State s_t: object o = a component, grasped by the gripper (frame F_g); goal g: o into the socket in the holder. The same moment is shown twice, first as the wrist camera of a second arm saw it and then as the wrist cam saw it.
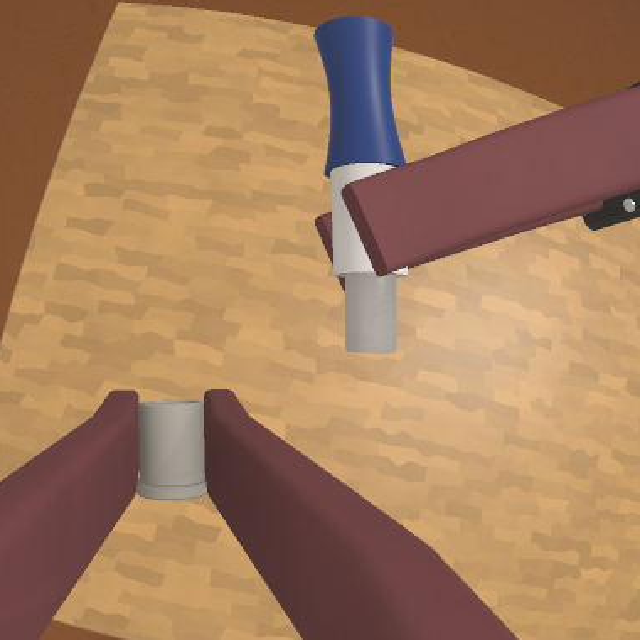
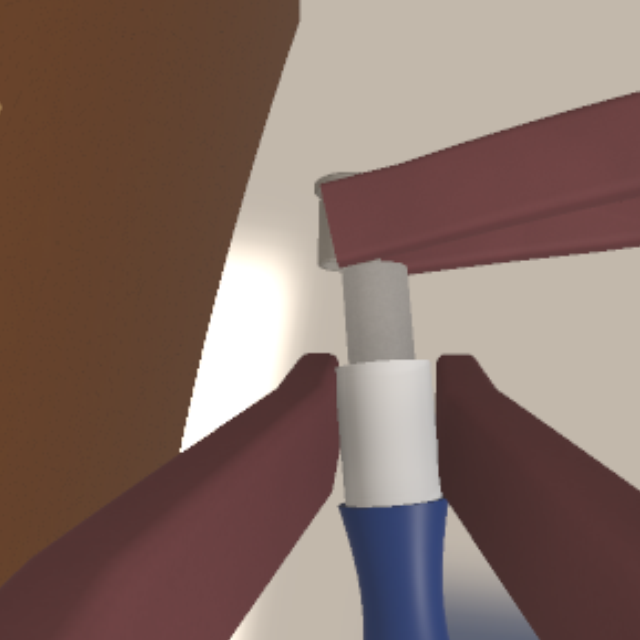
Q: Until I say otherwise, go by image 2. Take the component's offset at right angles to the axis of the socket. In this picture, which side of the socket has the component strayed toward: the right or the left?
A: It has strayed toward the right.
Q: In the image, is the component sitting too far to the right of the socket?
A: Yes
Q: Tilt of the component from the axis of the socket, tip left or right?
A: Left
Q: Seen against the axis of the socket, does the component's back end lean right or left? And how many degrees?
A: Right, 5°
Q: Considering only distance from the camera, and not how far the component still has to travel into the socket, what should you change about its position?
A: Move it farther from the camera
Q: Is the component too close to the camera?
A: Yes.
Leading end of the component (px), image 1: [370, 351]
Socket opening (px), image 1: [170, 401]
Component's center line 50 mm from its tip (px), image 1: [365, 159]
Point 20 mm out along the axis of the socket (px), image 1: [168, 325]
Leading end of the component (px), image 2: [374, 269]
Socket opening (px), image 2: [349, 266]
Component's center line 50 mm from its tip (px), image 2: [395, 519]
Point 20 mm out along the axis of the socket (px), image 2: [348, 338]
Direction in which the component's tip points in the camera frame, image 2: [-0.08, -1.00, 0.03]
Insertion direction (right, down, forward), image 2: [0.00, -1.00, 0.04]
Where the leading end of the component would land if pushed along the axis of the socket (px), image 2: [375, 211]
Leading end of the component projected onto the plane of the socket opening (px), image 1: [371, 399]
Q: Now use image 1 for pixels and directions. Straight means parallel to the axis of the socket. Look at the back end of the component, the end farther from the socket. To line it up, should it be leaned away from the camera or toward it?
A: Away
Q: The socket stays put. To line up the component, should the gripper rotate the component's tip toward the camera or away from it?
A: Rotate the tip 5° toward the camera.
